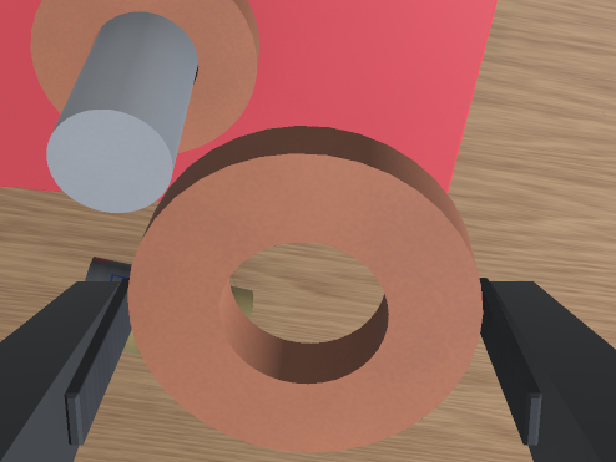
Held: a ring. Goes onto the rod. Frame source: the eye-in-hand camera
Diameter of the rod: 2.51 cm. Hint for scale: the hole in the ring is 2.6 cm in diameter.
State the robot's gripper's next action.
Tilt the ring's rear end 5° right and 9° farther from the camera, pivoting on its leading end. Shift the ring 38.5 mm left and 10.0 mm farther from the camera. Then guide it straight on.
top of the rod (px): (109, 163)
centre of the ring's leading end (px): (307, 278)
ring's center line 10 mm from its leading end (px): (304, 312)
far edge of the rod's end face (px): (105, 211)
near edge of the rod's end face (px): (115, 110)
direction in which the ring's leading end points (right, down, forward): [0.05, -0.42, 0.91]
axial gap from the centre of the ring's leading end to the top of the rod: 36.5 mm
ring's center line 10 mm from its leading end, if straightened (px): (307, 321)
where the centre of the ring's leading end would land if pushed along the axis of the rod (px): (308, 156)
